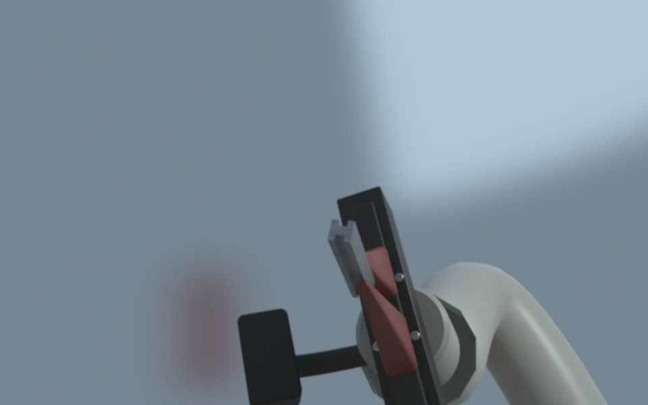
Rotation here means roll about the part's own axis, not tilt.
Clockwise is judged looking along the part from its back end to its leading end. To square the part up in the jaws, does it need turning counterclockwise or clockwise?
clockwise

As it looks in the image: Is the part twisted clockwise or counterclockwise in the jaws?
clockwise

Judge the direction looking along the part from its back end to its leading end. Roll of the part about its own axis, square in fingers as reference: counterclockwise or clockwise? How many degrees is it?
23° counterclockwise

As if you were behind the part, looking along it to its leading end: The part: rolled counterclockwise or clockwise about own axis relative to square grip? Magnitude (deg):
23° counterclockwise
